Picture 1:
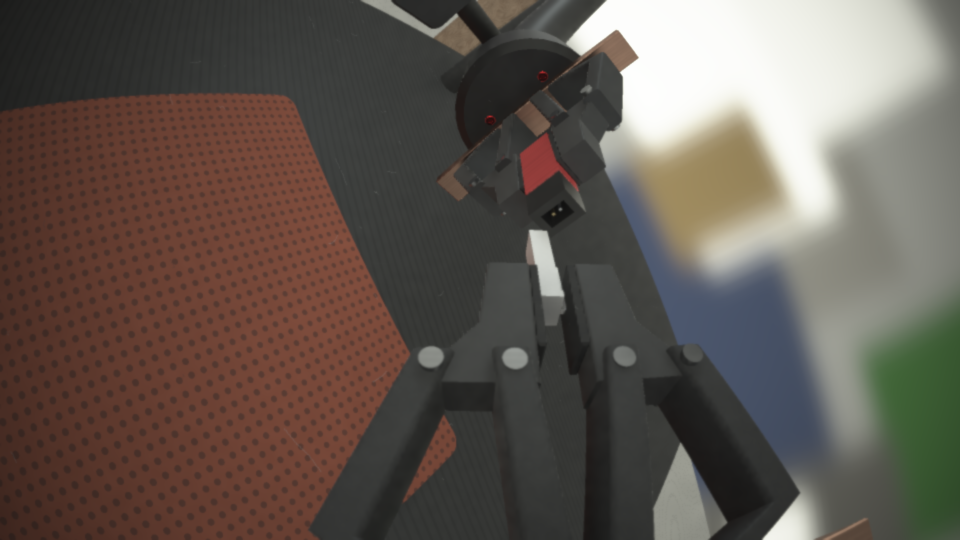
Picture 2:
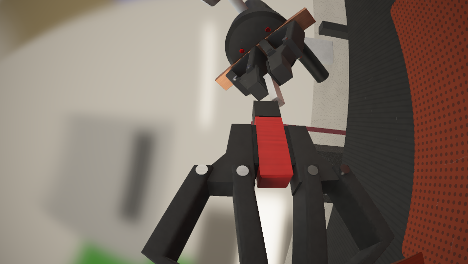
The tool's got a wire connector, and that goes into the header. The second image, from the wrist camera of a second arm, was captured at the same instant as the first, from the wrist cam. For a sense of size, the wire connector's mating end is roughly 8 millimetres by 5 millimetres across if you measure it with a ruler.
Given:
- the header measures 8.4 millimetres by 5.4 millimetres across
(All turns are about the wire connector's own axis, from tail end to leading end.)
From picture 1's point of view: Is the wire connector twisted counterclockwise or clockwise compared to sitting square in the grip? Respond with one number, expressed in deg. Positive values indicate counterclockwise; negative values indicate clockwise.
-2
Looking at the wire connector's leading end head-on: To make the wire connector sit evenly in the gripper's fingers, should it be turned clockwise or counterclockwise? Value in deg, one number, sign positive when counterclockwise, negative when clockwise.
-2
